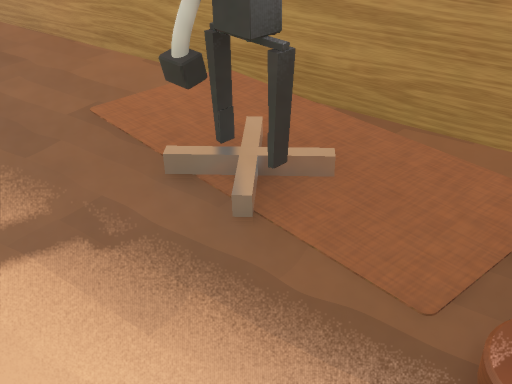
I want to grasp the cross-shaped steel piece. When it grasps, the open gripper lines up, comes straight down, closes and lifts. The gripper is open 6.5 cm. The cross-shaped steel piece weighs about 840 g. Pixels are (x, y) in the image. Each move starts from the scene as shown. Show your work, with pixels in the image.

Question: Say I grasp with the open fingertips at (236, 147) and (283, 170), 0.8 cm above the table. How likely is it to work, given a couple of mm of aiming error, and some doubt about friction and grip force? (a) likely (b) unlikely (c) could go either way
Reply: Way in: a finger hits the cross-shaped steel piece at (291, 156).
Answer: b

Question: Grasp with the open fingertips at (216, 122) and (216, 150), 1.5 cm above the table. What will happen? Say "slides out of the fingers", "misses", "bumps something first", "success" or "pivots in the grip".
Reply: Way in: a finger hits the cross-shaped steel piece at (207, 146).
Answer: bumps something first
